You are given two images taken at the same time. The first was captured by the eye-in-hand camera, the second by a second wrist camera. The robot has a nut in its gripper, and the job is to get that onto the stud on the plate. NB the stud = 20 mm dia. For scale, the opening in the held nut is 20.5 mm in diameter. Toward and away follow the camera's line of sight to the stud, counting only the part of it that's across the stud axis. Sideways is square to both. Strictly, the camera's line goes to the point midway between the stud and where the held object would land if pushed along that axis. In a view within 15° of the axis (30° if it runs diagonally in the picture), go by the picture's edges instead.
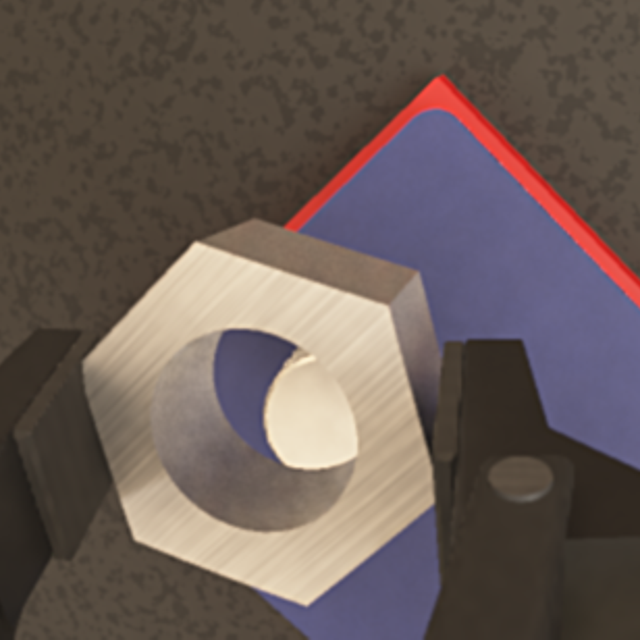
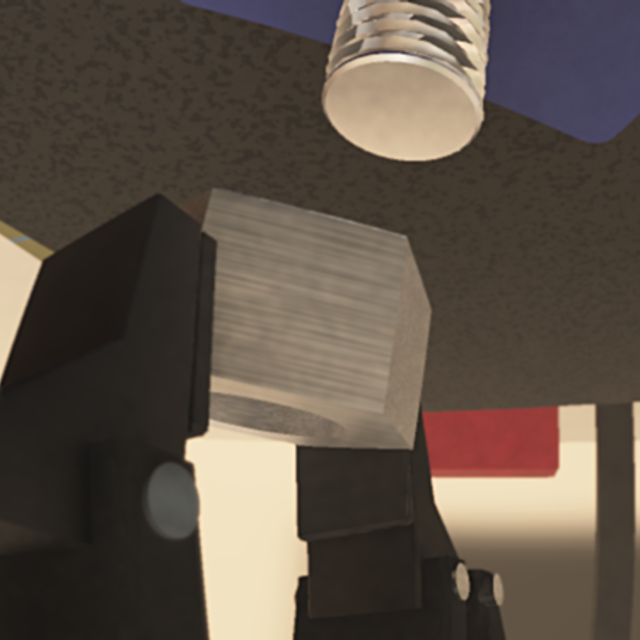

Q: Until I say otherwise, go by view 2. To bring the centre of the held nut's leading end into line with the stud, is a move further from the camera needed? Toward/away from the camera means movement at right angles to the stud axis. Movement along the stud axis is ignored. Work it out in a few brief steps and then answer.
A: View 2: leading end at (280, 269), stud at (400, 114)
View 1: leading end at (300, 382), stud at (333, 424)
Let g be the gap along the axis, d the offset away from view 2's camera, and s the offset to the right in view 2
s ≈ -9.8 mm
In view 2 it looks 19.3 mm out along the axis: 0.76 g + 0.64 d + 0.05 s = 19.3
In view 1 it looks -5.3 mm across the axis (right is positive): -0.99 d - 0.16 s = -5.3
Solving: g = 20.2 mm, d = 6.9 mm
=> No
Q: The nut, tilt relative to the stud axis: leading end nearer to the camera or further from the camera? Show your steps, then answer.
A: Leading end at (280, 269)
10 mm back along its center line: (263, 353)
If it were straight, that would be at (260, 351)
The difference has a component of 1.6 px further from the camera
At about 2.84 px/mm, that's 1.6 / 2.84 = 0.6 mm
Its rear end leans asin(0.6 / 10) = 3° that way, so its leading end points nearer to the camera
=> Nearer
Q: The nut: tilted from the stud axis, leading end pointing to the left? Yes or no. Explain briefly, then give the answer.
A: Leading end at (280, 269)
10 mm back along its center line: (263, 353)
If it were straight, that would be at (260, 351)
The difference has a component of 3.9 px to the right
At about 9.21 px/mm, that's 3.9 / 9.21 = 0.4 mm
Its rear end leans asin(0.4 / 10) = 2° that way, so its leading end points to the left
=> Yes
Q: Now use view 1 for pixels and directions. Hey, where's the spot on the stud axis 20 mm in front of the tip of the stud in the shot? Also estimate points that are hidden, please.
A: (302, 482)
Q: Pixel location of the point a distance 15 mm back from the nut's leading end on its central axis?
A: (257, 426)
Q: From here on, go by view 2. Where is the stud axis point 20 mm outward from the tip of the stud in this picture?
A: (375, 261)
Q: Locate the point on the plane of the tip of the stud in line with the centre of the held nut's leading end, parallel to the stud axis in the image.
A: (315, 131)
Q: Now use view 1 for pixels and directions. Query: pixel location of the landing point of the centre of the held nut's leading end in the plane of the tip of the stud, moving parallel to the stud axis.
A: (332, 336)
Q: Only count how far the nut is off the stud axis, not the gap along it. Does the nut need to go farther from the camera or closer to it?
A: Farther from the camera, by 10.4 mm.
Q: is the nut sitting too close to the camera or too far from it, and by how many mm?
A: too close to the camera, 10.4 mm
